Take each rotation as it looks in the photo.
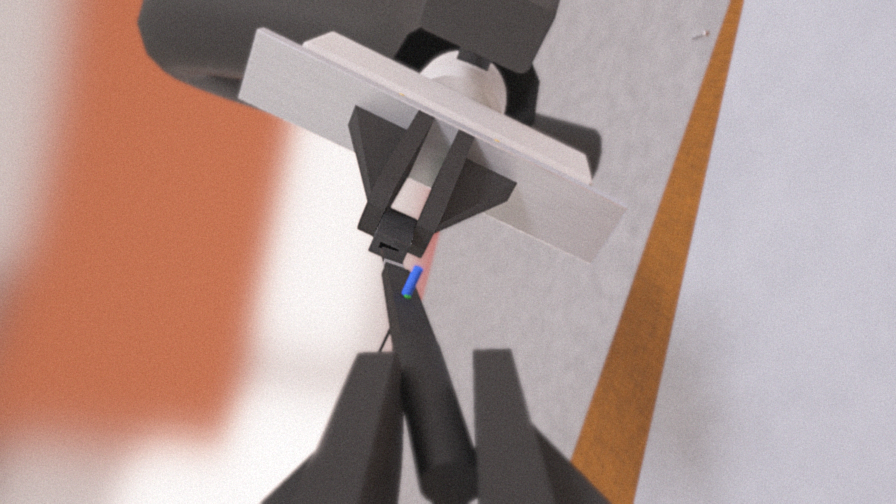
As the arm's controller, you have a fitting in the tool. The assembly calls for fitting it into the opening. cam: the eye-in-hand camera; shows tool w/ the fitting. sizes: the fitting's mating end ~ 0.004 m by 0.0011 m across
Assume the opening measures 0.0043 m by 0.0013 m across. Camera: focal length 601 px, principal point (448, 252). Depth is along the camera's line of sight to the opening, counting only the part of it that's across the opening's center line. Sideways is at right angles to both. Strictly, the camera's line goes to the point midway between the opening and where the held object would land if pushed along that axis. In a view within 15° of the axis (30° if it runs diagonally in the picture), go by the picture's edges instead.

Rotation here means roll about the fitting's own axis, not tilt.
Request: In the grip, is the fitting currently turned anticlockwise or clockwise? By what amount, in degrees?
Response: 27° clockwise
